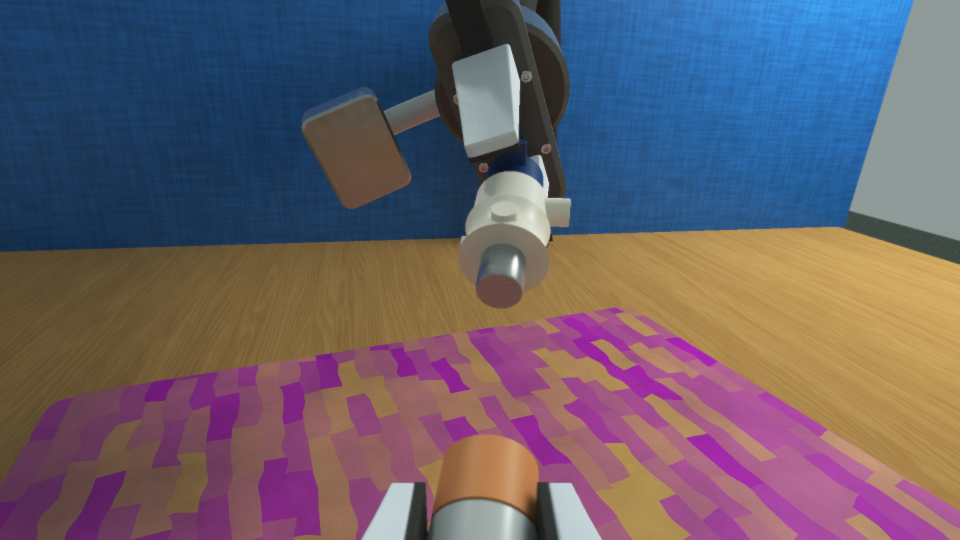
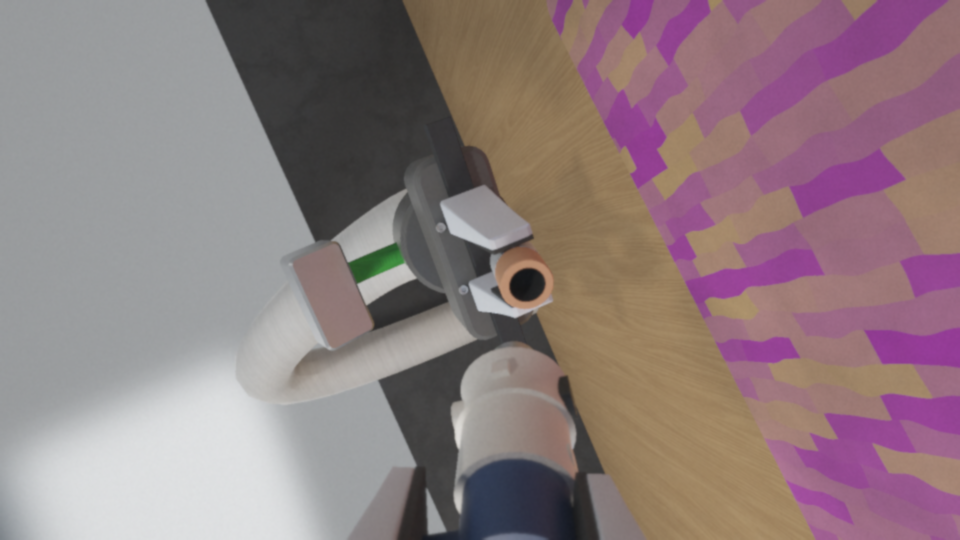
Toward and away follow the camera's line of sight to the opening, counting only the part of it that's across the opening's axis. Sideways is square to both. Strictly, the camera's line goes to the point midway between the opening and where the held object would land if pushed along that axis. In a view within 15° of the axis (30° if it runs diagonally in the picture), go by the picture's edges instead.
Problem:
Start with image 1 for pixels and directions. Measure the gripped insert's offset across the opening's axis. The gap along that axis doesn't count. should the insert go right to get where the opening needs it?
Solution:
yes
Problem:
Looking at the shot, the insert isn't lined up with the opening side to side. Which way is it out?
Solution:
Left
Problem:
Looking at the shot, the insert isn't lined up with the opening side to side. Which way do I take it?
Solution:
Right
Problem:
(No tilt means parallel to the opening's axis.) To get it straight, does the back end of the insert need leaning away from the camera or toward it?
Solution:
Away from the camera
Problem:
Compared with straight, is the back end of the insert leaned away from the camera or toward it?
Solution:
Toward the camera
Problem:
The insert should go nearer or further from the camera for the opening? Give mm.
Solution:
Further, 14 mm.
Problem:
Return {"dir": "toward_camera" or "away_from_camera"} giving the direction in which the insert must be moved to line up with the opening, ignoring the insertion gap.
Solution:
{"dir": "away_from_camera"}
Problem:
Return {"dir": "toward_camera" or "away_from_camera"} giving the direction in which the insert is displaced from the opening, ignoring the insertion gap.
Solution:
{"dir": "toward_camera"}
